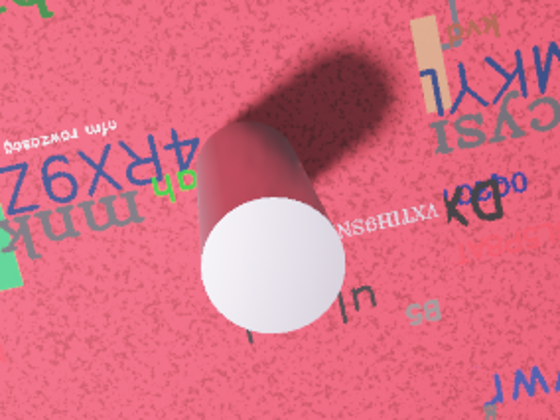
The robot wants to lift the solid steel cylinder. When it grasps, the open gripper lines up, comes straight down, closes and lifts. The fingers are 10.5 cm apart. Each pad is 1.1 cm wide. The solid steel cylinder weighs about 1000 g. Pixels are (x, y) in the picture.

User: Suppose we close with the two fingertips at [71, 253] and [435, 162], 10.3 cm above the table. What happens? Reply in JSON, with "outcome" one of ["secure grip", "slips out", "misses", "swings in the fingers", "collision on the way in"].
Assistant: {"outcome": "misses"}
